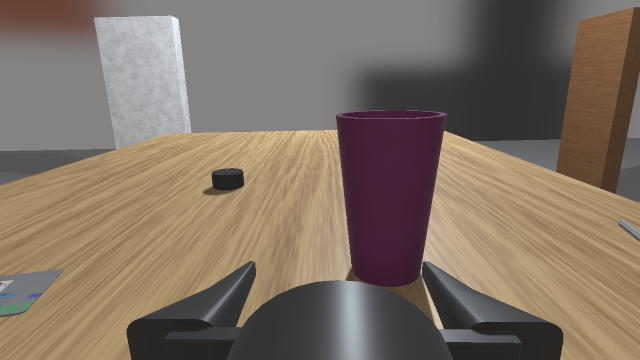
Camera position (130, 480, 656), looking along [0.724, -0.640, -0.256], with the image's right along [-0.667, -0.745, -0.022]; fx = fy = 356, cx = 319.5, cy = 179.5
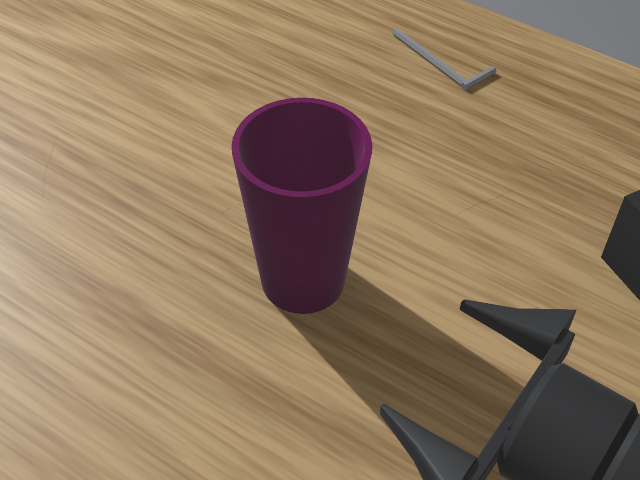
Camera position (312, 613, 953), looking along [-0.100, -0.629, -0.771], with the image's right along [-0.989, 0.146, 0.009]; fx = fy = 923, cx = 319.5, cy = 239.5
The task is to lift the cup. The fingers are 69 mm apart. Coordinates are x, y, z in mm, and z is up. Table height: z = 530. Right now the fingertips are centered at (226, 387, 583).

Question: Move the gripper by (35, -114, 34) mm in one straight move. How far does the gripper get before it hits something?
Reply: About 93 mm

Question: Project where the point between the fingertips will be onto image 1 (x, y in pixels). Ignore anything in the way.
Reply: (422, 145)

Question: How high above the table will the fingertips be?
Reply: 86 mm

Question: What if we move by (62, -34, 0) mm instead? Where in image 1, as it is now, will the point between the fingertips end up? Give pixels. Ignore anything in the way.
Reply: (305, 212)

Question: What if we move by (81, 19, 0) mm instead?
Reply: (208, 228)
